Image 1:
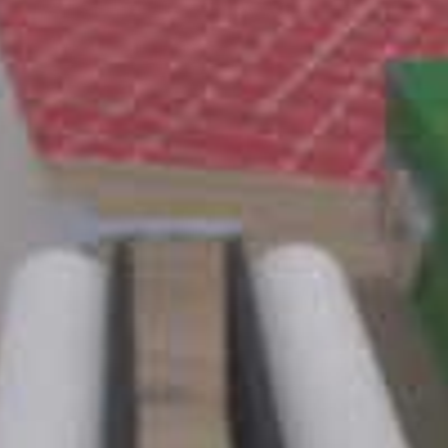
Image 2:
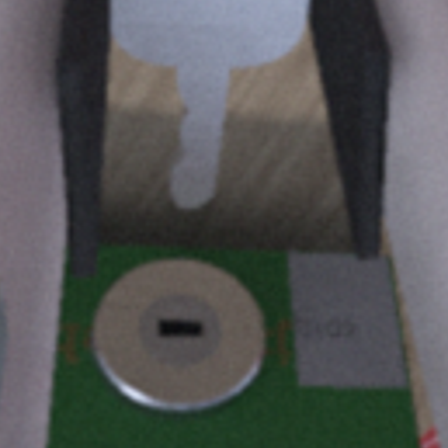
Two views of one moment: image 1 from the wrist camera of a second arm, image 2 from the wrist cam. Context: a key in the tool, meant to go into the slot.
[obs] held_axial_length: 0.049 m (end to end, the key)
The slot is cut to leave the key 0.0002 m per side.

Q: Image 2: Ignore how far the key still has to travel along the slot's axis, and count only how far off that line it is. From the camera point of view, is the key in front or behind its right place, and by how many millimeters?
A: In front, 3.4 mm

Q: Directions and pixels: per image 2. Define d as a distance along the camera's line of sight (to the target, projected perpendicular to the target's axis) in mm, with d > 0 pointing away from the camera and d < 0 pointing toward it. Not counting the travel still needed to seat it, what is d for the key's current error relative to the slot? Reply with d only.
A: -3.4

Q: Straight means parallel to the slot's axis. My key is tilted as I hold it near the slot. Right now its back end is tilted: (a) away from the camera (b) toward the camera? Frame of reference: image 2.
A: b

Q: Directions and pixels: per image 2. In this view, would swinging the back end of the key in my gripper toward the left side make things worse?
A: Yes

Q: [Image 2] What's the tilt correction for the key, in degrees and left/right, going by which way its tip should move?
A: 2° left

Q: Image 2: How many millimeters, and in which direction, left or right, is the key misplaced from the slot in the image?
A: 2.3 mm, left

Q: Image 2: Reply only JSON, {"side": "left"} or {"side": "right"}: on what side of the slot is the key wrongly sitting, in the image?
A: {"side": "left"}
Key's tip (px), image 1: (243, 233)
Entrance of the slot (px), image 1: (400, 231)
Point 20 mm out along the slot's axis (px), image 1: (301, 236)
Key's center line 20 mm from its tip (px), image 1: (139, 233)
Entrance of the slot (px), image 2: (180, 328)
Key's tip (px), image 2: (187, 200)
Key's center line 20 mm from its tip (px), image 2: (198, 102)
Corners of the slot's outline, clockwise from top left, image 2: (158, 319), (202, 320), (202, 337), (158, 336)
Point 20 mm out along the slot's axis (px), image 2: (197, 241)
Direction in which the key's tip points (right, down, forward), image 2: [-0.14, 0.72, 0.68]
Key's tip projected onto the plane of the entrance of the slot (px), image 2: (161, 346)
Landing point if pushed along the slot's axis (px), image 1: (404, 224)

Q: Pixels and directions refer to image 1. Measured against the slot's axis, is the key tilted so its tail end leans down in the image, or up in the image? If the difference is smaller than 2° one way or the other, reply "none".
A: Up

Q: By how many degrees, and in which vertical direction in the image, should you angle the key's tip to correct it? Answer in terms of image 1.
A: 3° up
